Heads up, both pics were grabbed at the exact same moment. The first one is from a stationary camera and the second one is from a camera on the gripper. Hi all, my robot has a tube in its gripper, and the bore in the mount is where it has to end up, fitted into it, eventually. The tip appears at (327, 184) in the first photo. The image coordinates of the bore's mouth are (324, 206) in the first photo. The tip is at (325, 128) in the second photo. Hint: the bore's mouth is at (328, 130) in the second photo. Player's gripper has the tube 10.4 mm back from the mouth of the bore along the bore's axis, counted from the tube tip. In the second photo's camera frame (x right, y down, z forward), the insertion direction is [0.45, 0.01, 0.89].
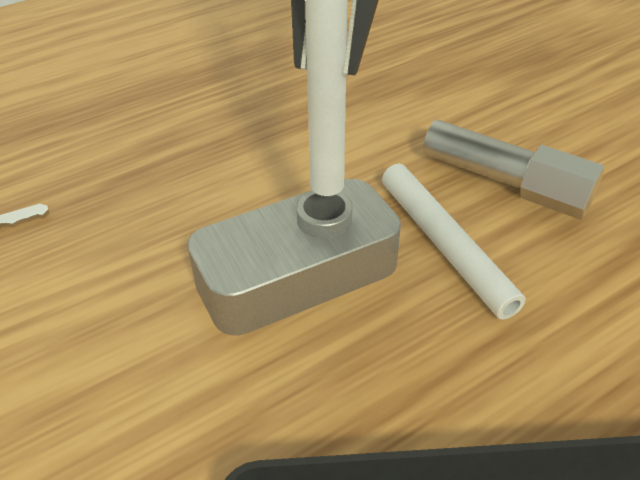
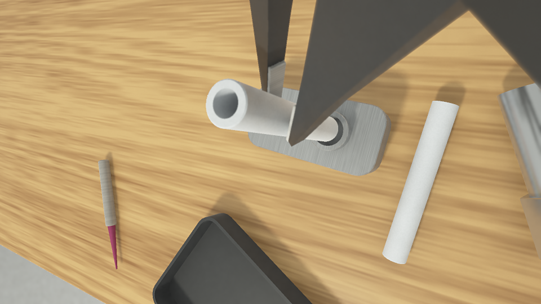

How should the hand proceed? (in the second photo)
Move the tube 0.0016 m away from the camera. Then push it straight in.
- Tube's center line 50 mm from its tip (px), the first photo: (326, 76)
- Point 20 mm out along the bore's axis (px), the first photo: (324, 168)
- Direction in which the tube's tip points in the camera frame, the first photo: [0.01, 0.72, 0.70]
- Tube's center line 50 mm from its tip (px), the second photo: (289, 119)
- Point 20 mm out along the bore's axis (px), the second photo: (317, 127)
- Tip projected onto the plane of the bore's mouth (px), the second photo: (330, 130)
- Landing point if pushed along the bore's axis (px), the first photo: (327, 204)
